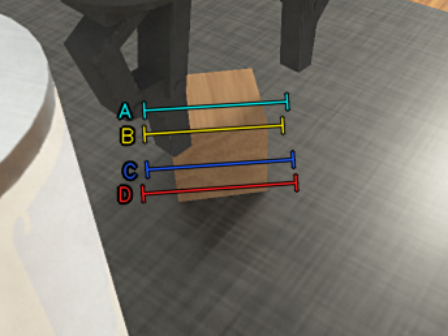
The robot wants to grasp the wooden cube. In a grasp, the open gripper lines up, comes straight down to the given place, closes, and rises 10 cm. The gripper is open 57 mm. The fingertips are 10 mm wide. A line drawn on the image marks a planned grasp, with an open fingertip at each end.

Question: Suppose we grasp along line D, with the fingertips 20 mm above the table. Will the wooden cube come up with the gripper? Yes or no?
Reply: No
